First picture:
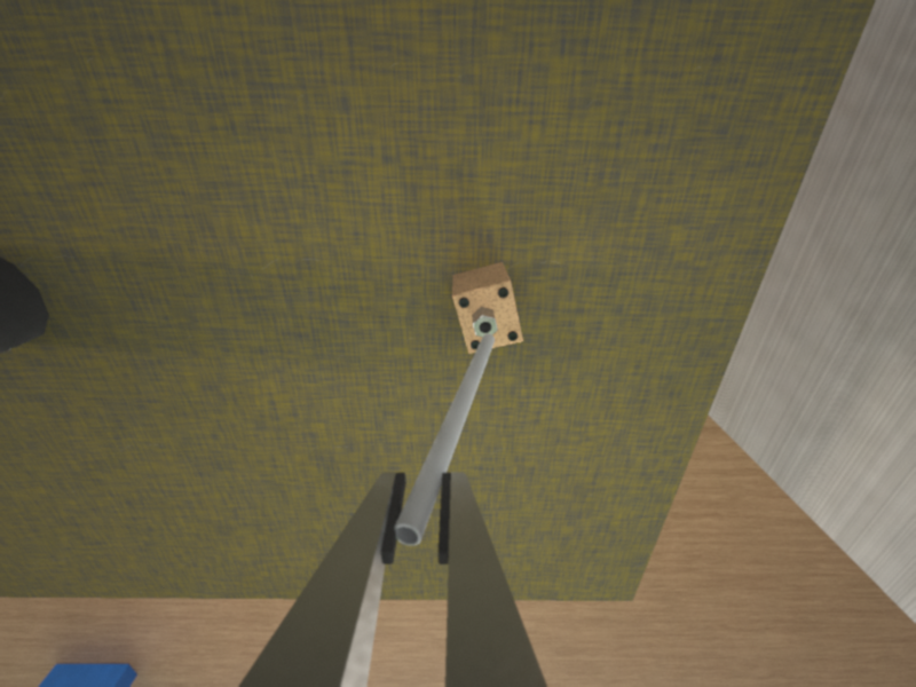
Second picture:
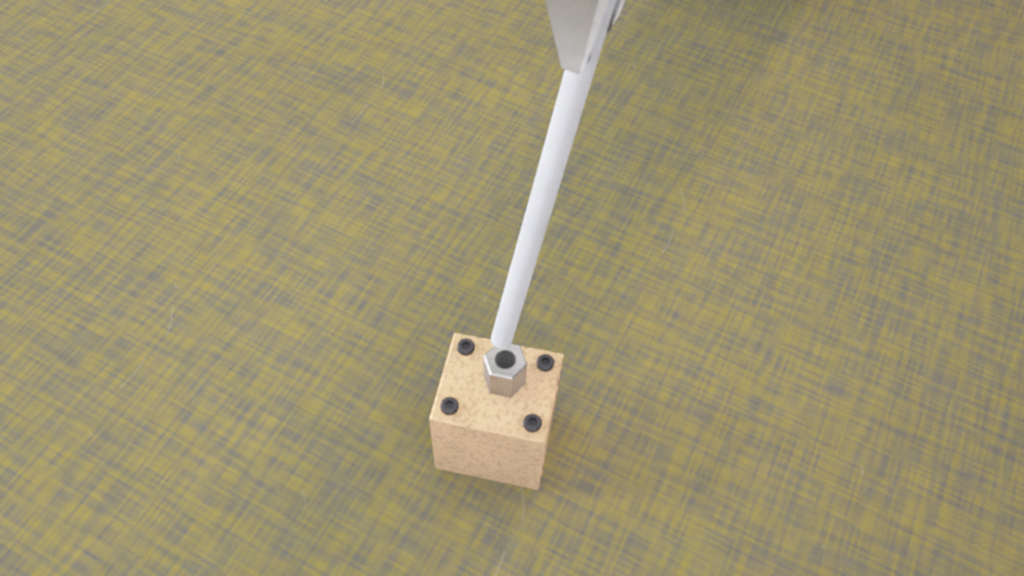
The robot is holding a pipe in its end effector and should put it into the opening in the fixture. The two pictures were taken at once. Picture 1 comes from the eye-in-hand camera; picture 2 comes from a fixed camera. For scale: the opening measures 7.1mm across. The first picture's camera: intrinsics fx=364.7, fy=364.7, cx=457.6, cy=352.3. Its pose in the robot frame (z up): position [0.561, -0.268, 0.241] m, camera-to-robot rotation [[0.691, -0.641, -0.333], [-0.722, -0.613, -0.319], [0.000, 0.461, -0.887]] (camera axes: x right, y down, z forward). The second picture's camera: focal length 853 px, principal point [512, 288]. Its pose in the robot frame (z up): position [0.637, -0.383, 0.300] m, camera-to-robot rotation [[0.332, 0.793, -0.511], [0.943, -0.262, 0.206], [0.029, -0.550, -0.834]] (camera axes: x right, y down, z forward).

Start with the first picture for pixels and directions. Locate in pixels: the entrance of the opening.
[485, 327]

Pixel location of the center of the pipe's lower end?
[488, 339]

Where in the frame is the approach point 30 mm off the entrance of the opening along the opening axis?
[489, 352]

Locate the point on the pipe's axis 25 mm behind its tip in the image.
[480, 358]

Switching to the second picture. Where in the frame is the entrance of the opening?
[505, 359]

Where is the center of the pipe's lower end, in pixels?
[501, 340]

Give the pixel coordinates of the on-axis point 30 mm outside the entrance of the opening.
[507, 310]

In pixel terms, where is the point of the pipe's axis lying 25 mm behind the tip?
[517, 286]

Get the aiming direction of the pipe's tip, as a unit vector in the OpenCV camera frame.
[-0.19, 0.67, 0.72]

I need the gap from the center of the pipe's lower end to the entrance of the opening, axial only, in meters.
0.0127

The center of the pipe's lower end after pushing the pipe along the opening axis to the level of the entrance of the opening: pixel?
[500, 359]

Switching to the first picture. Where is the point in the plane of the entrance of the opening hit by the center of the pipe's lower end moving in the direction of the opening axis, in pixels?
[486, 329]

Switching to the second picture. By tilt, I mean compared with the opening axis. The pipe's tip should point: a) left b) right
b

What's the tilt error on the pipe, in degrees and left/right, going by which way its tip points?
9° left

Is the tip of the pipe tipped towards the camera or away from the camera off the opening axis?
Towards

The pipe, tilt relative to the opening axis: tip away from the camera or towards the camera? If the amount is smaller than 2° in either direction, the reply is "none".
Towards

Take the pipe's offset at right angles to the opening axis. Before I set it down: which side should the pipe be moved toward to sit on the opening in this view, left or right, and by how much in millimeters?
Right, 1.6 millimeters

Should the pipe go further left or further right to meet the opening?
right

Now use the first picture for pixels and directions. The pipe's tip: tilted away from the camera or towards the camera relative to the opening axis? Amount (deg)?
7° away

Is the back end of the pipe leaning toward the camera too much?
Yes
